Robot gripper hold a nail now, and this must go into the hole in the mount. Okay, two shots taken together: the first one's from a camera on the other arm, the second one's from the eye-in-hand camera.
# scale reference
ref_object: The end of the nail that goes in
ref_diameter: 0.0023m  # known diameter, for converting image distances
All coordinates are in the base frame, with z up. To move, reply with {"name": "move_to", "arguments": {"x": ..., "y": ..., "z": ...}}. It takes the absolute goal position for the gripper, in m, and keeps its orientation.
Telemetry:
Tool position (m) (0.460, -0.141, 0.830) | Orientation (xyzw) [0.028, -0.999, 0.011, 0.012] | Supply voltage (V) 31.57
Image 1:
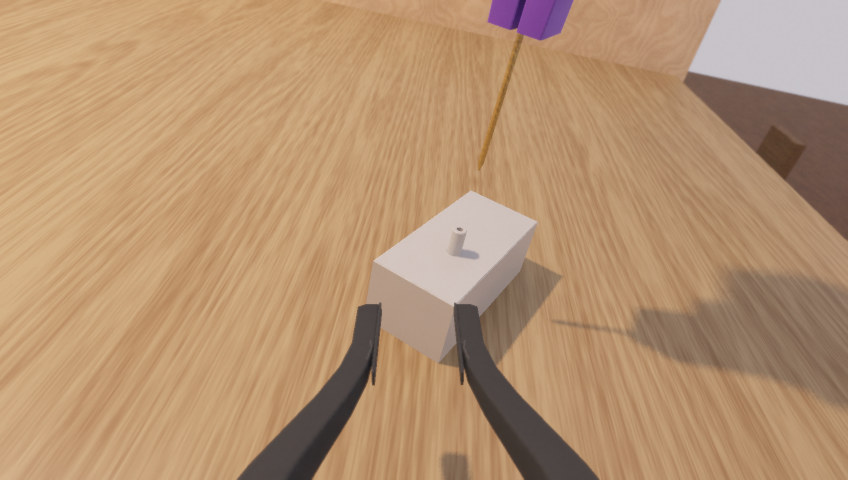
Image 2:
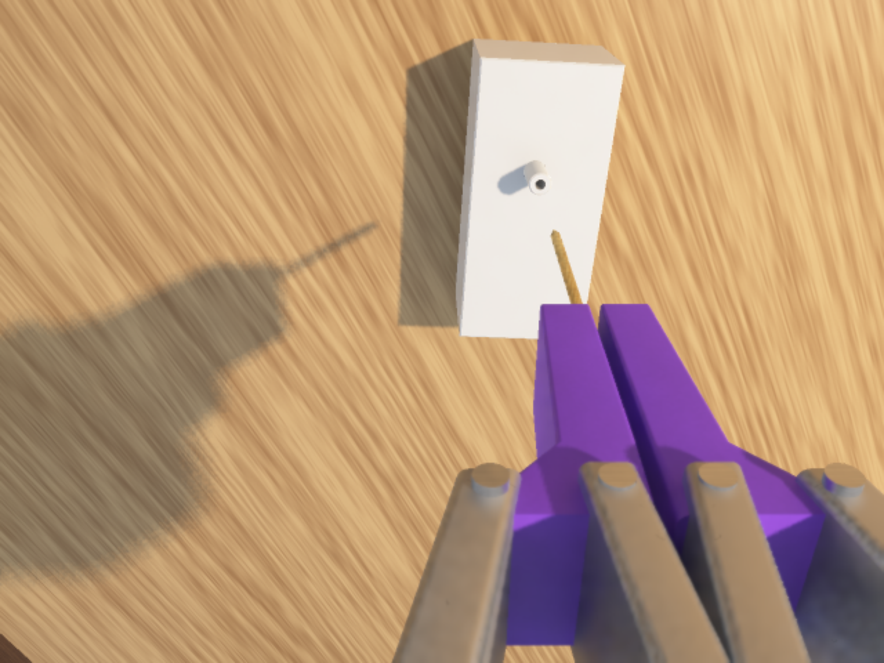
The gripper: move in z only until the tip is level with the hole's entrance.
{"name": "move_to", "arguments": {"x": 0.460, "y": -0.141, "z": 0.803}}
